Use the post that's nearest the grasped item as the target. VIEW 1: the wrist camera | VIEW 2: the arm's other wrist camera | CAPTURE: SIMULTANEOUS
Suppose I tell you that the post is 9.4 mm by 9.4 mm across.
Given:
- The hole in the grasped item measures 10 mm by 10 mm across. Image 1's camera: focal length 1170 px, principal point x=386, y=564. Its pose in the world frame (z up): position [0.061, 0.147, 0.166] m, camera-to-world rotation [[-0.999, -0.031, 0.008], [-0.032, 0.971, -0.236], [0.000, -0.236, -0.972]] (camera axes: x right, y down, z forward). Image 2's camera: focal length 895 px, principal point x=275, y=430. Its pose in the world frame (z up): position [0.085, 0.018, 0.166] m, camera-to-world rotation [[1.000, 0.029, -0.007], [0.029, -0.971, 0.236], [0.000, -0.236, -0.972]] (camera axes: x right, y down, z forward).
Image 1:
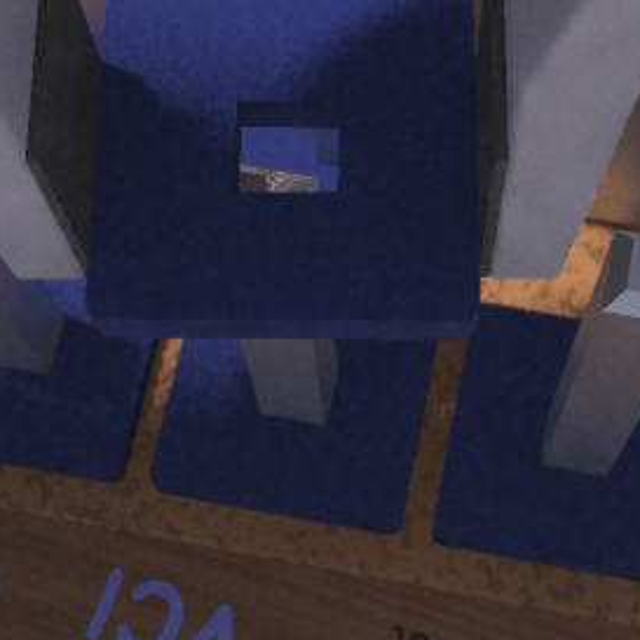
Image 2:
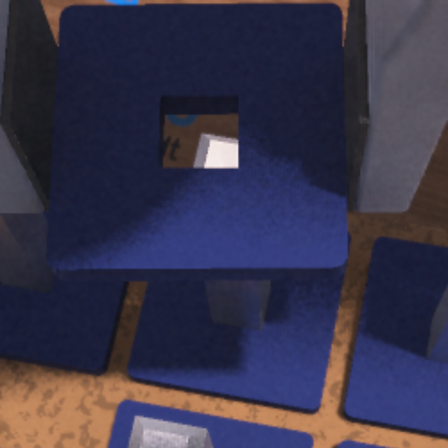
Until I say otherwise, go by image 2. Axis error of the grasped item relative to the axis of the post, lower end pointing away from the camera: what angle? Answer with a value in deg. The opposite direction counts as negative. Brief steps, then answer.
Lower end at x=201, y=148
10 mm back along its center line: x=194, y=105
If it were straight, that would be at x=195, y=103
The difference has a component of 1.4 px nearer to the camera
At about 7.41 px/mm, that's 1.4 / 7.41 = 0.2 mm
Its top leans asin(0.2 / 10) = 1° that way, so its lower end points further from the camera
So: 1

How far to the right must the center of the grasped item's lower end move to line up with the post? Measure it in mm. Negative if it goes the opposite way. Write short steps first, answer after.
Lower end at x=201, y=148, post at x=227, y=162
Gap along the axis ≈ 4.4 mm
Pushed straight on, it lands at x=204, y=166
Its miss has a component of 23.0 px to the left
Scale that way ≈ 7.4 px/mm
Offset = 23.0 / 7.4 = 3.1 mm
So: 3.1

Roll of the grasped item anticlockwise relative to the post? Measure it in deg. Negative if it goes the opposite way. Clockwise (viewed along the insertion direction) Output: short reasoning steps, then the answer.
Across its lower end, its midline runs from x=61, y=150 to x=343, y=147
Matched to the post, that would run from x=64, y=126 to x=341, y=172
So it's rolled about 11° anticlockwise
So: 11

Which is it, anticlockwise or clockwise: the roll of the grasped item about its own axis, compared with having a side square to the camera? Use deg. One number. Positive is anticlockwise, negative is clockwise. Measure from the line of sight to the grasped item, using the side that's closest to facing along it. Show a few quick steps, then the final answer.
Across its lower end, its midline runs from x=61, y=150 to x=343, y=147
Square to the camera, that would run from x=62, y=172 to x=340, y=125
So it's rolled about 10° clockwise
So: -10

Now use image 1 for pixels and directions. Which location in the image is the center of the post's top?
x=263, y=200

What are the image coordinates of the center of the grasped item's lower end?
x=290, y=171

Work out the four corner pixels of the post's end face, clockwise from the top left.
x=242, y=171, x=296, y=181, x=285, y=230, x=230, y=220

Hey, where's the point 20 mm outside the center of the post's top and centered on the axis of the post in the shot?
x=240, y=77

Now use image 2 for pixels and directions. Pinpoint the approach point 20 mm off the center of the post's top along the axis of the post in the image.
x=217, y=69

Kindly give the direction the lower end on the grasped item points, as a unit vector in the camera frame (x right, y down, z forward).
[0.01, 0.22, 0.98]

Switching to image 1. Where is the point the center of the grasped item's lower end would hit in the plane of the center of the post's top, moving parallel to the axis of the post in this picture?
x=293, y=195

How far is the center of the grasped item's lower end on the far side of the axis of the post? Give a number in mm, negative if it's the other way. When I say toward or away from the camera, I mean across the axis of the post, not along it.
0.1

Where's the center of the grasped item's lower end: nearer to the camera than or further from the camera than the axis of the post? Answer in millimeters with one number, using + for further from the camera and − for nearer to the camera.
0.1
